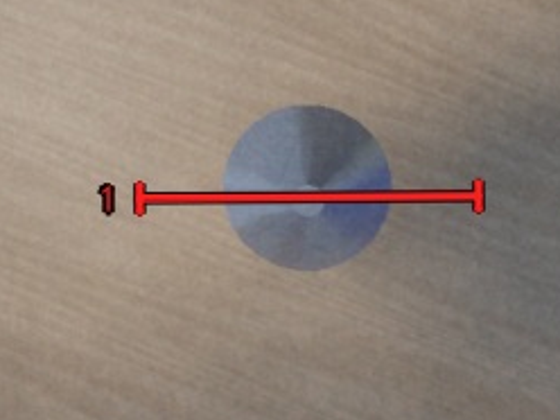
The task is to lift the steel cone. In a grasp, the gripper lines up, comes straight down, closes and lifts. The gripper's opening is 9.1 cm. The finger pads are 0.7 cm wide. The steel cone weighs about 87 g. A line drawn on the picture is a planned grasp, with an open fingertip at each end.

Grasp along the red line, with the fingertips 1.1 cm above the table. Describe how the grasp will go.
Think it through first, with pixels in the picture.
Open fingertips: [139, 198] and [478, 196]
Way in: clear.
The fingers overlap it by 0.5 cm from their tips.
They meet a corner or a slope.
That's too steep for friction to hold.
Answer: It slips out of the fingers as they lift.
